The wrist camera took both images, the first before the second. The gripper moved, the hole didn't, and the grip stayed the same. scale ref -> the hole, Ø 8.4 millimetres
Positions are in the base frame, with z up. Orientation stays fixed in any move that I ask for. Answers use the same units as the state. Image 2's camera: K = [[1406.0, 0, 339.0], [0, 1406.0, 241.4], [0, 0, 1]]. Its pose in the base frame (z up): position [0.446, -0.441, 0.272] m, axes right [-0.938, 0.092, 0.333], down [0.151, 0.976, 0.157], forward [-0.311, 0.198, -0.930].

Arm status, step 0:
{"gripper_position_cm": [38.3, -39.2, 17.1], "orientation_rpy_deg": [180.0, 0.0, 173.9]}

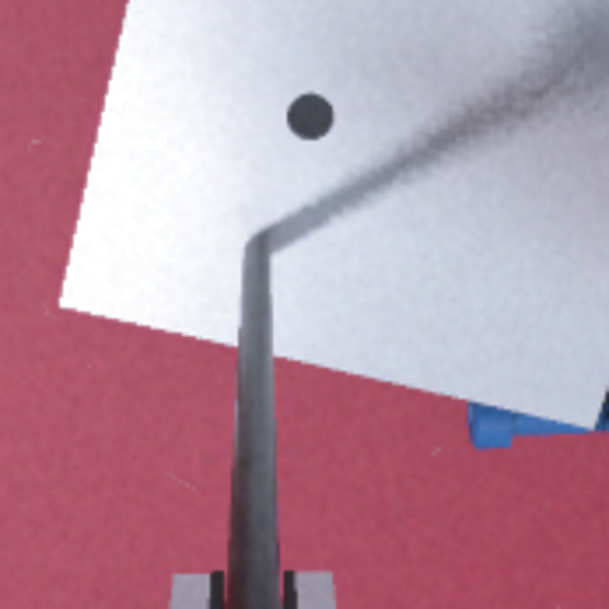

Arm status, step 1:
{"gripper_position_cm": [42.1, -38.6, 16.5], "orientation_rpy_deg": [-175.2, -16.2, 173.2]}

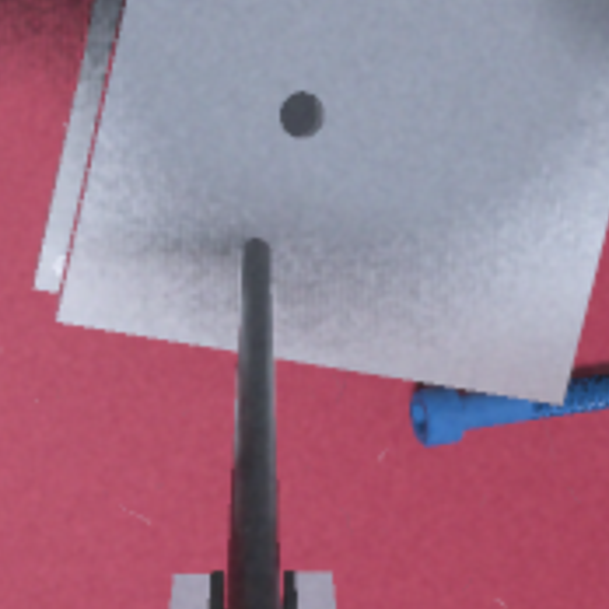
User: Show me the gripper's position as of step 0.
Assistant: [38.3, -39.2, 17.1]

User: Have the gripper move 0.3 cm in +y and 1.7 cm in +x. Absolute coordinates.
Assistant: [43.8, -38.3, 16.5]
